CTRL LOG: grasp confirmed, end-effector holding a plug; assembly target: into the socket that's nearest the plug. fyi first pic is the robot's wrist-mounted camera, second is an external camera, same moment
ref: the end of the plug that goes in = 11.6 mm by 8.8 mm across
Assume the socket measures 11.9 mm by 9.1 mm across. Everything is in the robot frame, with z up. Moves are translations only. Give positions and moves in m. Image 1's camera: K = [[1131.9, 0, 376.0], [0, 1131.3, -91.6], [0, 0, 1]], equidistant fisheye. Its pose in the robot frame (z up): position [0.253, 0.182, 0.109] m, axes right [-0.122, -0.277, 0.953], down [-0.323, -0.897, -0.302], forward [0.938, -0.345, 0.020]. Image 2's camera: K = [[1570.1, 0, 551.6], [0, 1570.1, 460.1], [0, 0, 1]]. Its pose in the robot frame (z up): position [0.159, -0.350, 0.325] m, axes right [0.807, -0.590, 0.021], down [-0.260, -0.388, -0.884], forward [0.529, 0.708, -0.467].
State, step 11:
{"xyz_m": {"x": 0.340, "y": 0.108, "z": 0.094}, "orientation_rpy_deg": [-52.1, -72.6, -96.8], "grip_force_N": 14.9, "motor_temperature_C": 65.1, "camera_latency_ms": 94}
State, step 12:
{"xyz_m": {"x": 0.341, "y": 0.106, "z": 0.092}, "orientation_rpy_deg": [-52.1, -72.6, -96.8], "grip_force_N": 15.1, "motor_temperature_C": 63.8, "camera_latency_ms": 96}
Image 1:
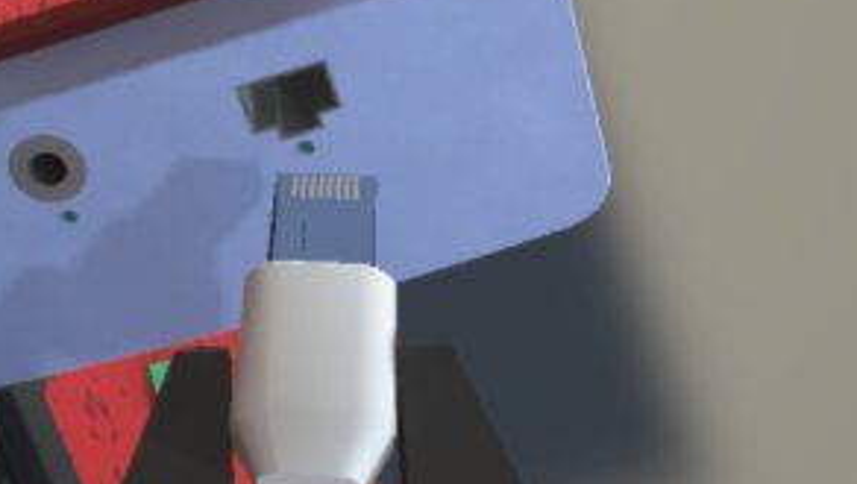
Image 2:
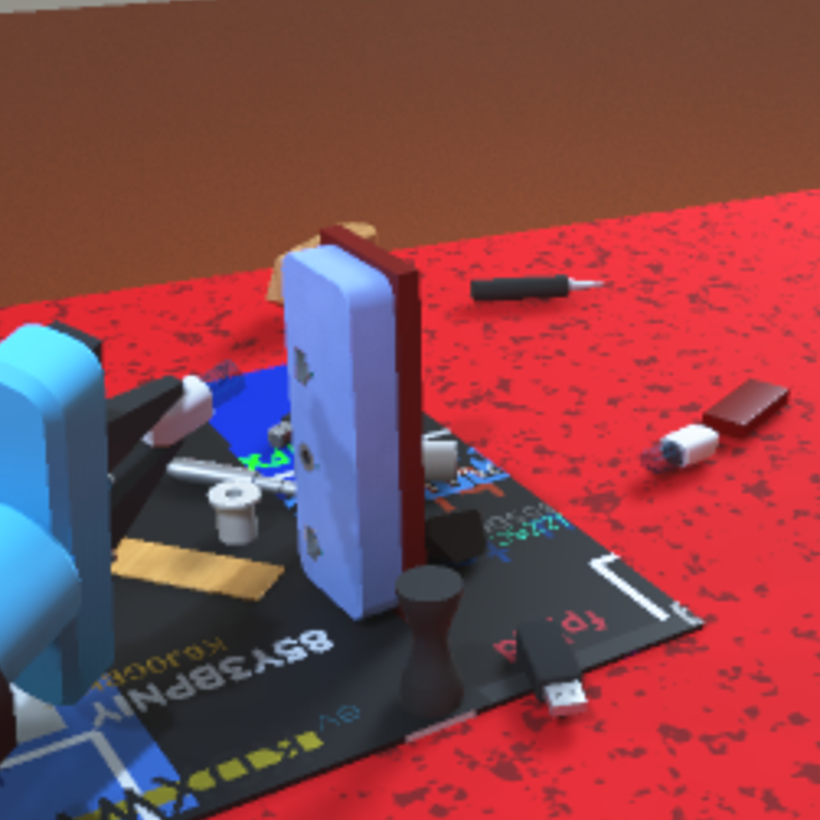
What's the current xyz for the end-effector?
{"x": 0.341, "y": 0.106, "z": 0.092}
